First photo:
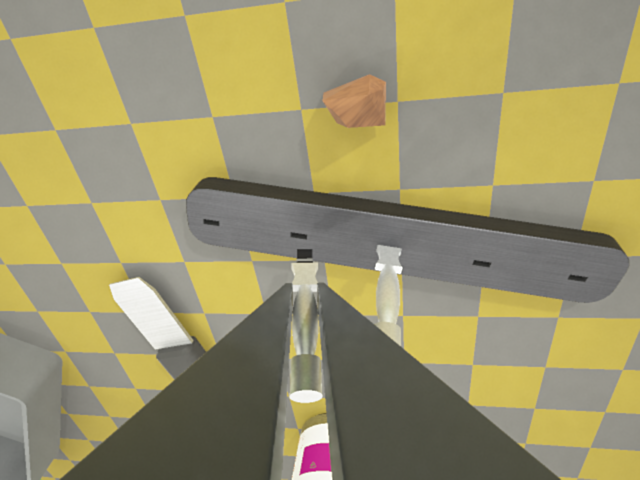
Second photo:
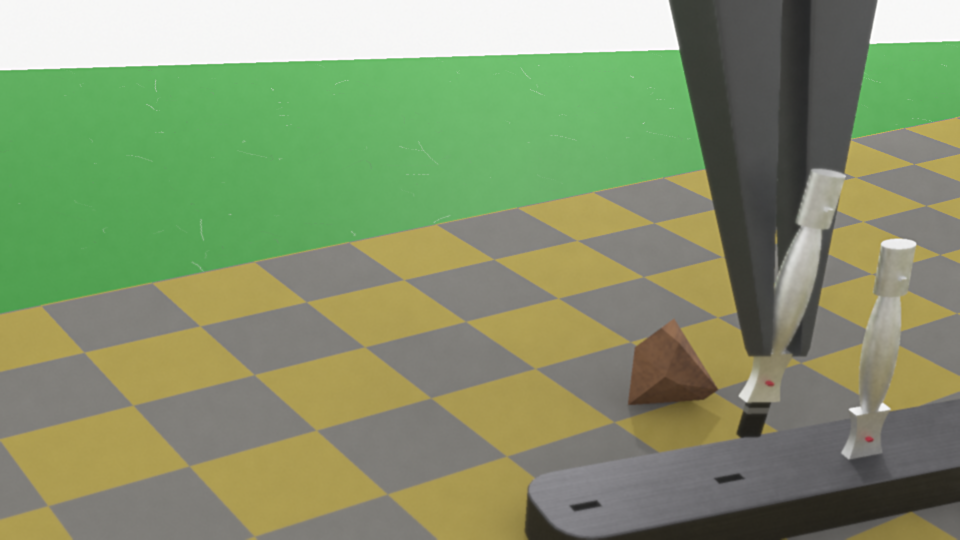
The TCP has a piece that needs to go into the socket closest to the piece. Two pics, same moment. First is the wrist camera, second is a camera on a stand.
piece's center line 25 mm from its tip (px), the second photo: (781, 325)
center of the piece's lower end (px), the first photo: (304, 250)
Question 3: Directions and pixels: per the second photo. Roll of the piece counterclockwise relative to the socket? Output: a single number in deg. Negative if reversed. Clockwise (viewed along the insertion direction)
4
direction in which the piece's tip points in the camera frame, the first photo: [-0.04, -0.58, 0.81]
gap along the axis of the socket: 9.1 mm
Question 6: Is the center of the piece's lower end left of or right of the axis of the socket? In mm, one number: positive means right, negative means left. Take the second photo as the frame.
2.6
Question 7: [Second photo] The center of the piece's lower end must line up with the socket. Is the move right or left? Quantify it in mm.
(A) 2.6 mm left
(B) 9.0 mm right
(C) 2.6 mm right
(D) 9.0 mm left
A
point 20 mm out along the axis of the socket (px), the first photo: (287, 270)
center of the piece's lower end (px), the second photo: (748, 435)
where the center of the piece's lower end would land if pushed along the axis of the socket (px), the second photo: (742, 473)
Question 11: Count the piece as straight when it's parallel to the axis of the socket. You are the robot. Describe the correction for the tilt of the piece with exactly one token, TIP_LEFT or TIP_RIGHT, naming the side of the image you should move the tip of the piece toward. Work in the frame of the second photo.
TIP_RIGHT
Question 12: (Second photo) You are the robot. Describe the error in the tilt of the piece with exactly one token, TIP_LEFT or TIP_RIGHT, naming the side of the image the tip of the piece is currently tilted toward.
TIP_LEFT
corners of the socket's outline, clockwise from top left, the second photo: (713, 478), (739, 473), (744, 478), (719, 483)
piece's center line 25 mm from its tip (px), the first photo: (305, 300)
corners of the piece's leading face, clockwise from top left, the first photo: (296, 248), (312, 248), (312, 252), (296, 252)
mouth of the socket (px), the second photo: (729, 478)
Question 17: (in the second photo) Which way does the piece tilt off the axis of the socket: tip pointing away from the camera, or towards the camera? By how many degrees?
6° towards
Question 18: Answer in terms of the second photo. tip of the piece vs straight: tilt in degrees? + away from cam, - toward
-6°
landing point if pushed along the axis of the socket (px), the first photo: (308, 235)
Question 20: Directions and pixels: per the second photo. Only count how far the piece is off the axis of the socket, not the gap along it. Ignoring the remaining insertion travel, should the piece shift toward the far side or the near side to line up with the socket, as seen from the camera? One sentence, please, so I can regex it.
It should shift toward the near side.
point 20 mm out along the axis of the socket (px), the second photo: (740, 393)
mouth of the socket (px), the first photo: (298, 235)
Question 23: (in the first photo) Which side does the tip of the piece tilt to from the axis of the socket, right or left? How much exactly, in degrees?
10° left
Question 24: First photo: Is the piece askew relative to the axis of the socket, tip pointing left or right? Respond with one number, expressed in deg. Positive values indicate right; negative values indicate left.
-10
